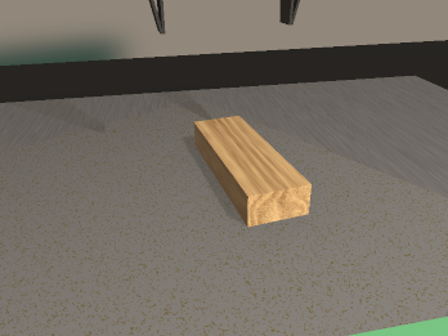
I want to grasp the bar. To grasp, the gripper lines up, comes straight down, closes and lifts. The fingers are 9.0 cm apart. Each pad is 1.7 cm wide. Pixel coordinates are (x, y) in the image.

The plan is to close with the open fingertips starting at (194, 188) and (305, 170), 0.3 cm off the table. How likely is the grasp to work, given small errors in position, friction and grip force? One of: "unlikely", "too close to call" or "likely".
likely
